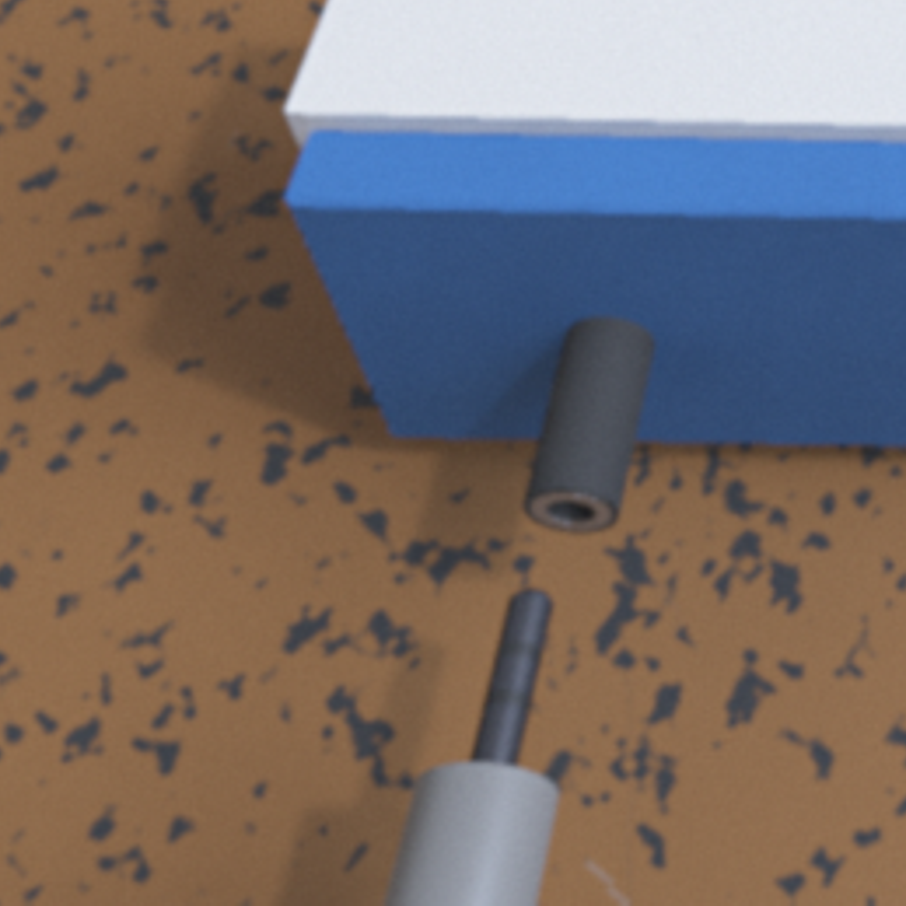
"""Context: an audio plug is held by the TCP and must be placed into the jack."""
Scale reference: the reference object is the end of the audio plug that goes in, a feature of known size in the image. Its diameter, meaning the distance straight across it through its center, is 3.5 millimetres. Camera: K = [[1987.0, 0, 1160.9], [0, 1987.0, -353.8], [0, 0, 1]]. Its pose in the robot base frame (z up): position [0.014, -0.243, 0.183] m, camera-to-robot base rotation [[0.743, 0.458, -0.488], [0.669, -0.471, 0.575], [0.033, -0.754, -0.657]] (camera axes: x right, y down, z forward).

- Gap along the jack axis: 6.3 mm
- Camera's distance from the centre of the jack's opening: 18.1 cm
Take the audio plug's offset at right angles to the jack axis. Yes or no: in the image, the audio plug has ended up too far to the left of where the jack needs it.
Yes
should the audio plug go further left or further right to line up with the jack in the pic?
further right
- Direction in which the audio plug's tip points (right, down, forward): [0.00, -0.66, 0.75]
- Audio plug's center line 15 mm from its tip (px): [484, 804]
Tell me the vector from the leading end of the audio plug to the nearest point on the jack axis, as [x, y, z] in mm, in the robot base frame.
[1.3, 1.2, 1.0]
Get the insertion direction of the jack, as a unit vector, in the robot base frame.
[-0.67, 0.74, 0.00]
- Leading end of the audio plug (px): [533, 595]
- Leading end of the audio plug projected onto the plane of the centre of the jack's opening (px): [551, 516]
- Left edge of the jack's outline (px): [546, 507]
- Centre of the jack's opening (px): [571, 511]
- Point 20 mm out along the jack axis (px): [509, 780]
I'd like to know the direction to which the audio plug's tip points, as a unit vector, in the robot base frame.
[-0.67, 0.74, 0.00]
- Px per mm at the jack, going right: 12.7
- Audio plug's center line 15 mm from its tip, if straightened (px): [484, 804]
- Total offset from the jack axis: 2.0 mm
